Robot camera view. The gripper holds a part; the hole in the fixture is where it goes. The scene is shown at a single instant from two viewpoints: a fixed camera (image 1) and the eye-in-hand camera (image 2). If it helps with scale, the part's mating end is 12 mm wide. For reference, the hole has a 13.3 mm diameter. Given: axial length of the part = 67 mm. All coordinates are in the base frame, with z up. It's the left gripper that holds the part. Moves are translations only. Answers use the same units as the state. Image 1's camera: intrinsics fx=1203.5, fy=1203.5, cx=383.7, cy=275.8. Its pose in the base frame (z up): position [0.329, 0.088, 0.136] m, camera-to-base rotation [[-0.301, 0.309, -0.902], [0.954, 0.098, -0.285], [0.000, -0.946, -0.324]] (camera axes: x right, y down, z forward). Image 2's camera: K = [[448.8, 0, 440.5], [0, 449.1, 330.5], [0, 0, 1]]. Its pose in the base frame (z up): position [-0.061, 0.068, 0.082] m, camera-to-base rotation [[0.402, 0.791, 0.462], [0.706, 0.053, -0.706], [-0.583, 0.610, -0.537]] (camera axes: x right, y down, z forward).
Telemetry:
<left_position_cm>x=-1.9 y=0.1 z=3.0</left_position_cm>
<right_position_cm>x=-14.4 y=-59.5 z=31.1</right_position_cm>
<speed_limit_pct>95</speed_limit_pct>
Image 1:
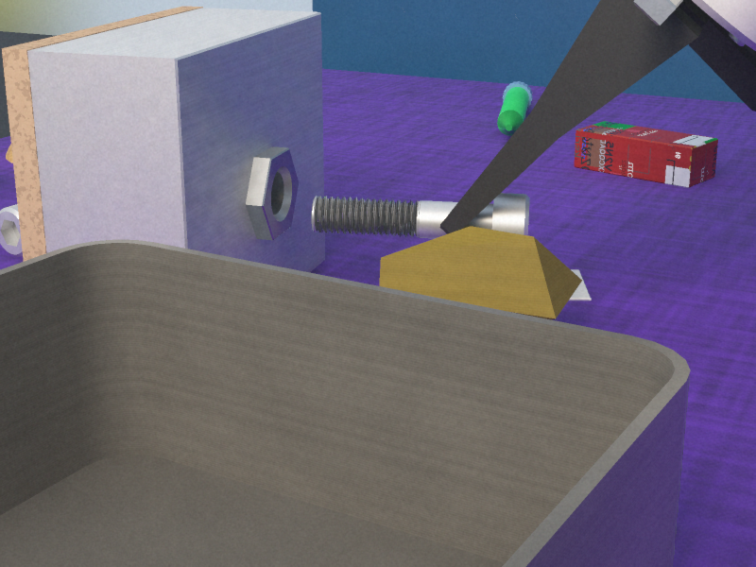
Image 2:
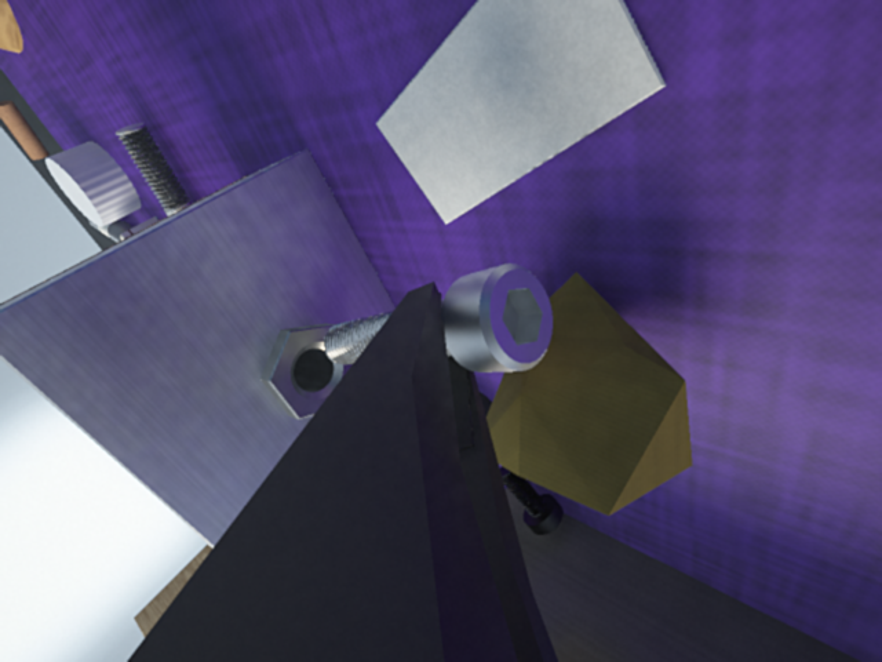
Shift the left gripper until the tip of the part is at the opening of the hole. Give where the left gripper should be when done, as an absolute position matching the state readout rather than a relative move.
x=-1.4 y=-0.8 z=3.7
